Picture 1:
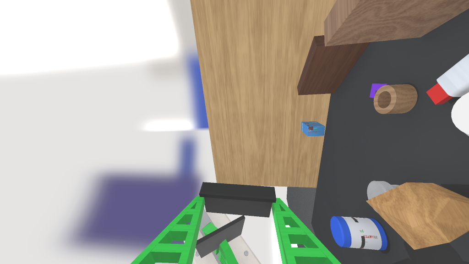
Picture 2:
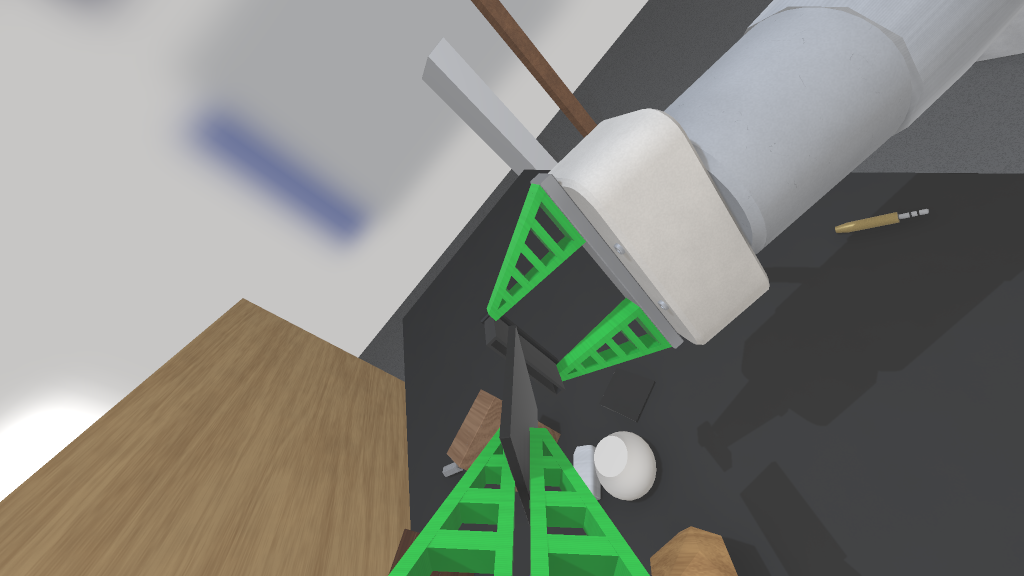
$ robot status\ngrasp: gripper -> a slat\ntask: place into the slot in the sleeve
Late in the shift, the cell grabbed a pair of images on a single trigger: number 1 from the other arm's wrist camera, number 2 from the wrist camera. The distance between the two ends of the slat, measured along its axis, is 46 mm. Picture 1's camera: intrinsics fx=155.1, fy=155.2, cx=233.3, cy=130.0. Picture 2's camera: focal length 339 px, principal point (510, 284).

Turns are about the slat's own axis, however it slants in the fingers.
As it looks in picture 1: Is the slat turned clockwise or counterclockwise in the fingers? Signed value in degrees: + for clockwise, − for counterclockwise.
12
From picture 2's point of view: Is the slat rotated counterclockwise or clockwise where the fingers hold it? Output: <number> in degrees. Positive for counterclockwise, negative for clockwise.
12
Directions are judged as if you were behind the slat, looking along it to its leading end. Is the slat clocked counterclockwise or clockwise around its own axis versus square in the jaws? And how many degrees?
12° counterclockwise
